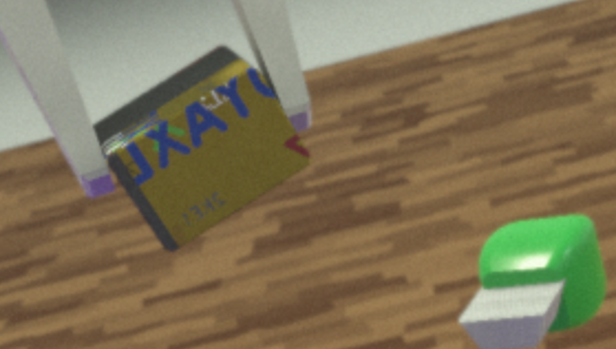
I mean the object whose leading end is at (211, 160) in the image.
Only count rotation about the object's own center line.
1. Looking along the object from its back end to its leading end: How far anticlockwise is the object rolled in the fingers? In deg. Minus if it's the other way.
-14

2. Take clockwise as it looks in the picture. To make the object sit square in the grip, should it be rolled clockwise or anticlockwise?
clockwise
